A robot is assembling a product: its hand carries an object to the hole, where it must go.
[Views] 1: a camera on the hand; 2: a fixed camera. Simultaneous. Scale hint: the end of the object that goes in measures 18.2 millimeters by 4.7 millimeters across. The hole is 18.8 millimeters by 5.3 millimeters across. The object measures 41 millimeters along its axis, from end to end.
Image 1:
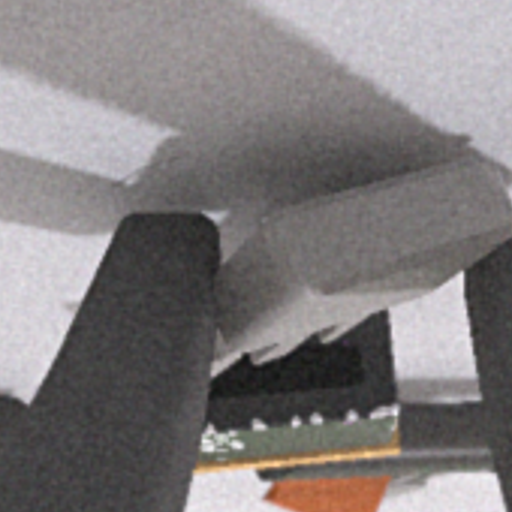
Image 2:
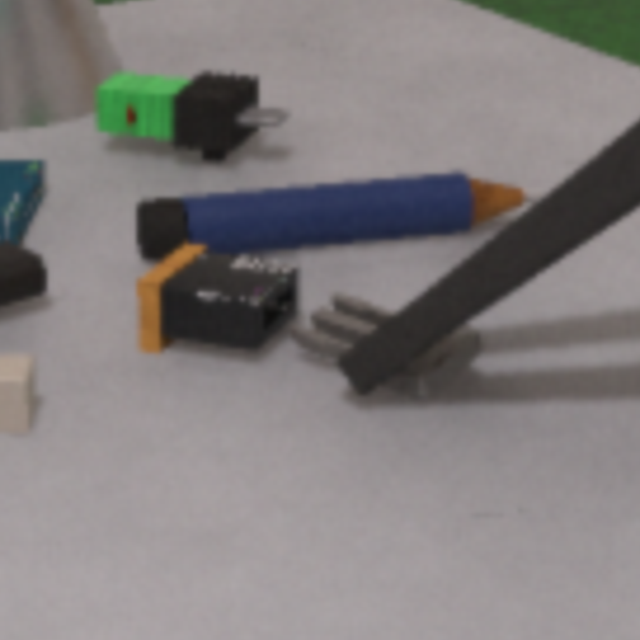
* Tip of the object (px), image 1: [260, 340]
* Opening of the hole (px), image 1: [278, 370]
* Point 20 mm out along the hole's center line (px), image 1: [268, 333]
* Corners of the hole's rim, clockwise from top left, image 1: [192, 354], [359, 339], [363, 385], [195, 401]
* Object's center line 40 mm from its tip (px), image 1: [395, 225]
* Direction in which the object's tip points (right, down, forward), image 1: [-0.40, 0.24, 0.89]
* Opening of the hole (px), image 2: [278, 307]
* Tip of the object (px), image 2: [315, 318]
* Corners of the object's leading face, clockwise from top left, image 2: [290, 328], [336, 292], [339, 308], [294, 344]
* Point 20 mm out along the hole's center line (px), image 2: [358, 320]
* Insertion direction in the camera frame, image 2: [-0.90, -0.19, 0.40]
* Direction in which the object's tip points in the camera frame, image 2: [-0.70, -0.33, 0.63]
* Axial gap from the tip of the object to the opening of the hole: 0.0088 m
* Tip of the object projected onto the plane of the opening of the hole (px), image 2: [280, 313]
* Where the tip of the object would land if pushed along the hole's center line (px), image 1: [264, 355]
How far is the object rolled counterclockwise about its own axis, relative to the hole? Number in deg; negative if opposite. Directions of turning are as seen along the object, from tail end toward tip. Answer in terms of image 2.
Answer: 16.0
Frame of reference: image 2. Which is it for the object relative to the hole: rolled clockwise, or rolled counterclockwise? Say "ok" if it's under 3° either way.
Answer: Counterclockwise
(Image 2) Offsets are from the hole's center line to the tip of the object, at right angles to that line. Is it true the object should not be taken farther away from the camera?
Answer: Yes
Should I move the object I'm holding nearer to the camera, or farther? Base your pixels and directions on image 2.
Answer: I should move it nearer.
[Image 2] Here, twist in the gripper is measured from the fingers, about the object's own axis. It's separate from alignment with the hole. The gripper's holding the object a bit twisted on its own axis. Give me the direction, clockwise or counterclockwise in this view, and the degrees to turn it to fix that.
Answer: Clockwise, 21.3°
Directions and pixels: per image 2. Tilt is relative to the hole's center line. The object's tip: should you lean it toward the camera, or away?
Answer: toward
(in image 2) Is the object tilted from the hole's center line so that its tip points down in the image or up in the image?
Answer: Up
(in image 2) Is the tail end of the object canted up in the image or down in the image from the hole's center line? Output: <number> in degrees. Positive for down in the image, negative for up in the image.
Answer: 8.0
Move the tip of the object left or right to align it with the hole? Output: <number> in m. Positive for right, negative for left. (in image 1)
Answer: 0.0016
